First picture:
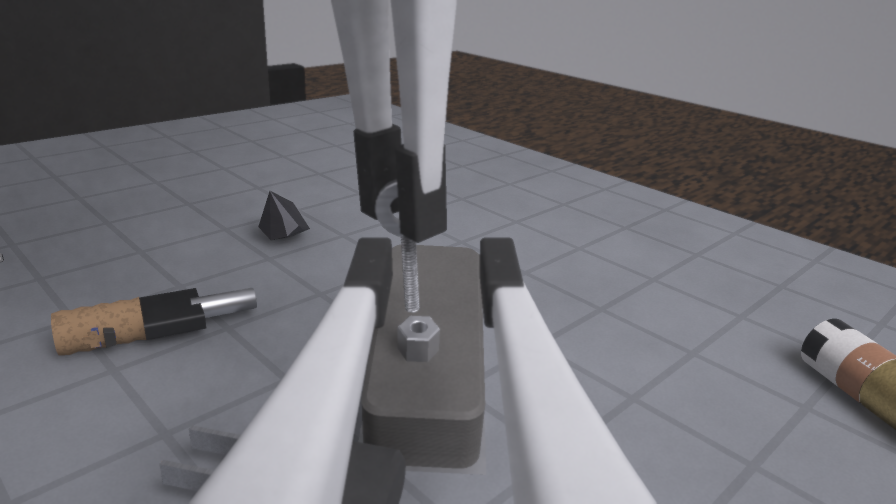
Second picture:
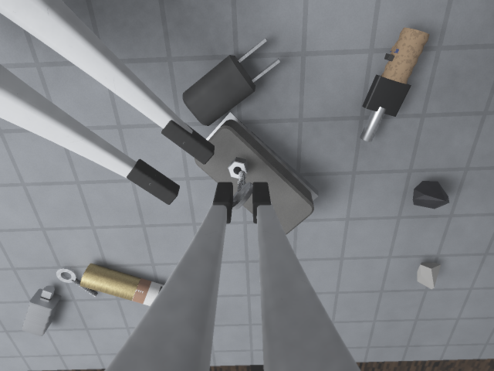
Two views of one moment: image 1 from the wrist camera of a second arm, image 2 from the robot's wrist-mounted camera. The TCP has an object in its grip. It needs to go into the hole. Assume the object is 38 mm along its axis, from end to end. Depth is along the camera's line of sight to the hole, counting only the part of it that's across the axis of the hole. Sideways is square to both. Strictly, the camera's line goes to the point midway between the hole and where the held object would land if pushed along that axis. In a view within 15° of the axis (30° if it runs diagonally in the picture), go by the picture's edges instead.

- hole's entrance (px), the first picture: (418,326)
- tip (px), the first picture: (412,308)
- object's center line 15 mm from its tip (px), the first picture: (409,260)
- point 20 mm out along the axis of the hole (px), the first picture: (420,266)
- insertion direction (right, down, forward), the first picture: [-0.05, 0.83, 0.56]
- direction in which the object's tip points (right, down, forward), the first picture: [0.02, 0.87, 0.50]
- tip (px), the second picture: (242,173)
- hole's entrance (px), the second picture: (237,170)
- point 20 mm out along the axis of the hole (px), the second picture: (232,183)
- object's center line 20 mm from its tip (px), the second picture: (241,187)
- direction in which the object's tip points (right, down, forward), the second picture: [0.00, -0.39, 0.92]
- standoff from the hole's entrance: 4 mm
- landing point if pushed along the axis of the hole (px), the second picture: (243,171)
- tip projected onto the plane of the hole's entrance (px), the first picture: (412,320)

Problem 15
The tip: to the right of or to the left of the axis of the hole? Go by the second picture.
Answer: right

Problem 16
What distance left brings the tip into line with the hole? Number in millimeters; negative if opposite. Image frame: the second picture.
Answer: 3

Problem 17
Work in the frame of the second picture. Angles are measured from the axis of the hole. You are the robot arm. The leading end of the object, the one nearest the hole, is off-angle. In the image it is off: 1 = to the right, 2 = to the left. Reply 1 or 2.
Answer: 2

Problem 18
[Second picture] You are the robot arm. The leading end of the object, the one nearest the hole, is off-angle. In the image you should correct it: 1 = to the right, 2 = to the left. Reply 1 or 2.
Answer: 1

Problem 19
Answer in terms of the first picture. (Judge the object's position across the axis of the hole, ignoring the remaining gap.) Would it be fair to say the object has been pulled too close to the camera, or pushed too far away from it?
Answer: pushed

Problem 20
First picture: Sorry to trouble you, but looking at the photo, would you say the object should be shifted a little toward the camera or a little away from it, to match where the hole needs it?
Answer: toward
